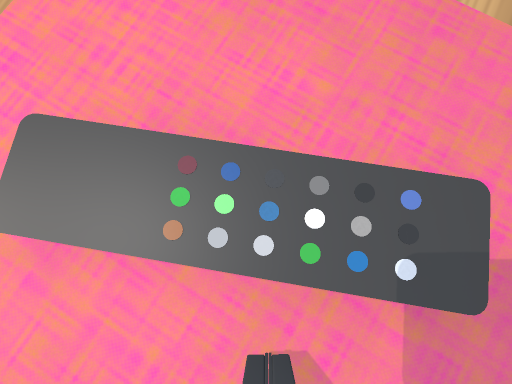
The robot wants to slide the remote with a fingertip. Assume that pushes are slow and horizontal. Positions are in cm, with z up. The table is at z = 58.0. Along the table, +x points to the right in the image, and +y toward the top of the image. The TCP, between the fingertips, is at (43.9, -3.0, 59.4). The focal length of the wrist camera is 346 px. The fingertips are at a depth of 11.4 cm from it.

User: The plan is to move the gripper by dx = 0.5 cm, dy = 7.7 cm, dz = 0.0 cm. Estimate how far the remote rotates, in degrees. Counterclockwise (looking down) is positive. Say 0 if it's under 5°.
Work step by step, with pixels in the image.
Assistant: The push goes from (268, 365) to (280, 145).
In the image, it goes mostly up.
The center of mass is at (237, 210).
The push's line passes right of the center of mass.
Pushing up, right of the center of mass, turns it counterclockwise.
Answer: 32
